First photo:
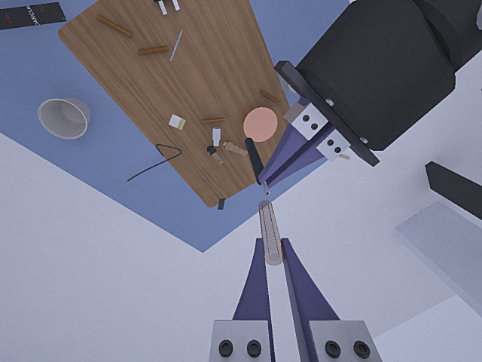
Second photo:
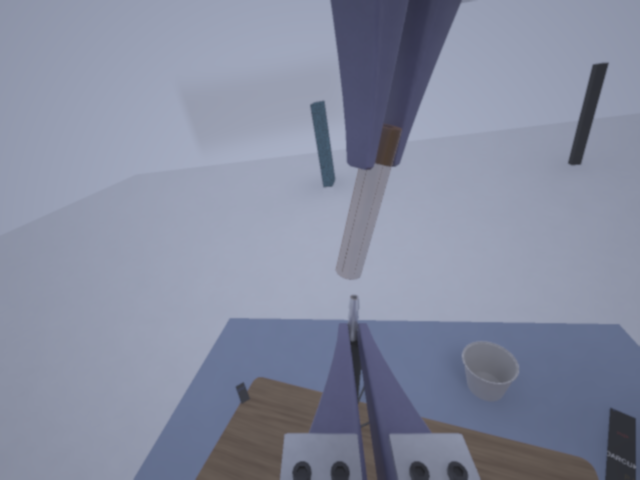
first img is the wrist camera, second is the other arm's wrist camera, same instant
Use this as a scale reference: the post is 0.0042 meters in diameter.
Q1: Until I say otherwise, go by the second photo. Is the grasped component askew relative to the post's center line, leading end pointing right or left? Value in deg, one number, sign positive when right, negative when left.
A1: -9

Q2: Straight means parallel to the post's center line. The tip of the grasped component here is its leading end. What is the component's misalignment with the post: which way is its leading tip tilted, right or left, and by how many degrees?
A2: Left, 9 degrees

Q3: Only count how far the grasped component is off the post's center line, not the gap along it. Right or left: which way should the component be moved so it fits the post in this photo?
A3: right

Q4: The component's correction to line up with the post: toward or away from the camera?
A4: Toward

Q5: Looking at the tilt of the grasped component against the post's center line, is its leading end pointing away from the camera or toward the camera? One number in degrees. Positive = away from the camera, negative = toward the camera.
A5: +1
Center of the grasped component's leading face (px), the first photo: [265, 206]
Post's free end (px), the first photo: [267, 193]
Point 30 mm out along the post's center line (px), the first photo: [277, 220]
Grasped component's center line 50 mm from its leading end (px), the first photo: [274, 255]
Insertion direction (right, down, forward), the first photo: [-0.08, -0.47, 0.88]
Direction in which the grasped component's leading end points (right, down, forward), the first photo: [0.02, -0.35, 0.93]
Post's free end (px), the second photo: [354, 297]
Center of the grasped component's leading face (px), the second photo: [348, 272]
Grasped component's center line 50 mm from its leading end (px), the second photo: [383, 131]
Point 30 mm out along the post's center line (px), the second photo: [359, 221]
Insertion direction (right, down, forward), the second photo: [0.00, 0.88, 0.47]
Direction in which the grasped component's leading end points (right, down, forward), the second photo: [-0.16, 0.86, 0.49]
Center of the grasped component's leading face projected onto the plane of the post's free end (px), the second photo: [347, 286]
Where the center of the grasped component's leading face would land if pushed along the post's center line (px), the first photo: [263, 200]
